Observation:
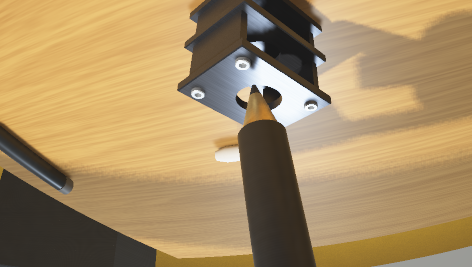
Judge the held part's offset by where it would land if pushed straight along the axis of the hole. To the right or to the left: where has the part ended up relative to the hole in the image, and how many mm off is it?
To the left, 2 mm
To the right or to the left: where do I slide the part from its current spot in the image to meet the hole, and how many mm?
To the right, 2 mm
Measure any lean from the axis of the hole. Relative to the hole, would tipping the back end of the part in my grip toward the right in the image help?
No
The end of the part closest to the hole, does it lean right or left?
It leans left.
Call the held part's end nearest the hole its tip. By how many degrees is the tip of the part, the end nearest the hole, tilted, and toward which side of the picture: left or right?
7° to the left
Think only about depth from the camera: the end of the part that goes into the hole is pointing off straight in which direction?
Away from the camera
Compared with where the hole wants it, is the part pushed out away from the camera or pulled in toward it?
Pulled in
